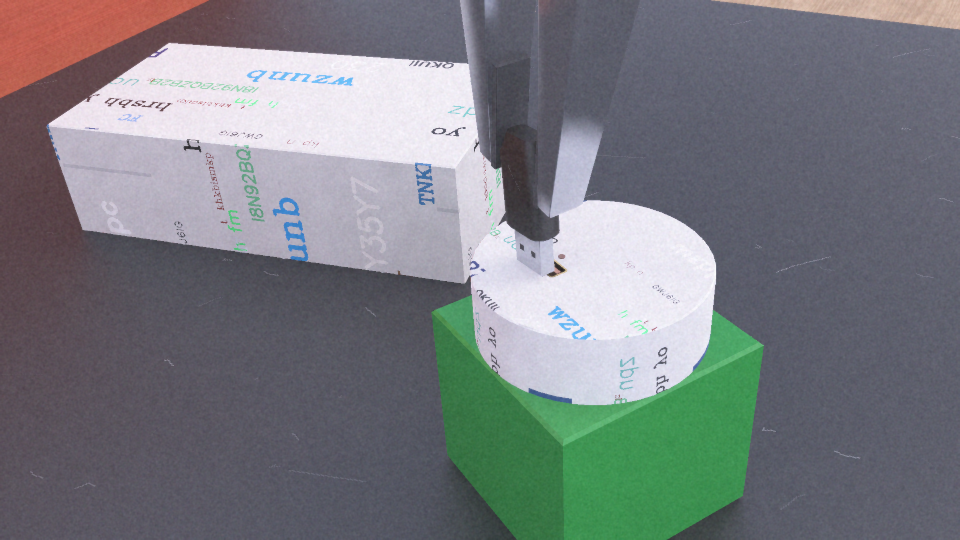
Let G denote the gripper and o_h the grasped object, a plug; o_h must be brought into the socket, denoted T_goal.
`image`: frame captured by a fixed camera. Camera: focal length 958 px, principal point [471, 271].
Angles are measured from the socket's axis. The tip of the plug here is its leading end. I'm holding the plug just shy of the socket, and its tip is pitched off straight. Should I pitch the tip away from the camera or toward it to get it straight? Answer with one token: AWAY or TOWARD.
AWAY

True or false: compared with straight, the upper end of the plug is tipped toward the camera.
False

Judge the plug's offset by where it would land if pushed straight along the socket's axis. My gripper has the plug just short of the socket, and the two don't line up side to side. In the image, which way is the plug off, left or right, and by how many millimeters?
Left, 2.9 mm

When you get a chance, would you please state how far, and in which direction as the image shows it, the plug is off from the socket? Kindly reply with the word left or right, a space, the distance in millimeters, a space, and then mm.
left 2.9 mm

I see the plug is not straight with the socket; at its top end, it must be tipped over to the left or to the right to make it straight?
It must be tipped to the right.

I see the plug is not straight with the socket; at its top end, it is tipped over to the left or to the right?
It is tipped to the left.

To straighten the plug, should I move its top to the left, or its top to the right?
Top to the right

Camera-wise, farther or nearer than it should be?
Nearer

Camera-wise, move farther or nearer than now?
Farther

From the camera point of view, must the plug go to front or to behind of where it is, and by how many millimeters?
To behind, 1.6 mm
